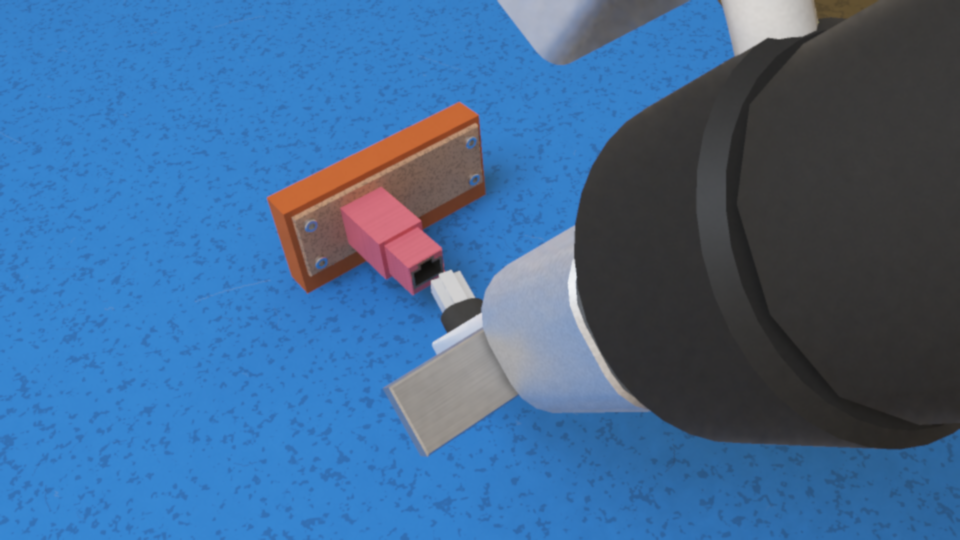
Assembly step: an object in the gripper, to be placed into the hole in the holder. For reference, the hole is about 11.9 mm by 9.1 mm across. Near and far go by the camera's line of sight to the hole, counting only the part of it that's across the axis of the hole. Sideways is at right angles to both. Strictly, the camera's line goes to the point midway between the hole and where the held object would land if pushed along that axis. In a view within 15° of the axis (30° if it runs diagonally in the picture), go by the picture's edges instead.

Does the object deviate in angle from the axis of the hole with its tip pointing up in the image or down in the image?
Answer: up
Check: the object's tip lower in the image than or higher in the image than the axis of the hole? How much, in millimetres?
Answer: higher, 2.0 mm
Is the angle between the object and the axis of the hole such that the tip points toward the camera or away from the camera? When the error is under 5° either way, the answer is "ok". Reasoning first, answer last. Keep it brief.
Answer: Tip at (445,281)
10 mm back along its center line: (456,300)
If it were straight, that would be at (461,295)
The difference has a component of 0.0 px away from the camera
At about 1.62 px/mm, that's 0.0 / 1.62 = 0.0 mm
Its rear end leans asin(0.0 / 10) = 0° that way
Answer: ok
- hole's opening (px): (427,272)
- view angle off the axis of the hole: 51°
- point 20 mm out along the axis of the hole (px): (459,301)
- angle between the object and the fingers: 55°
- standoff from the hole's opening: 8.4 mm
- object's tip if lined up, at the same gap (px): (440,284)
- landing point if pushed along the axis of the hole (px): (432,269)
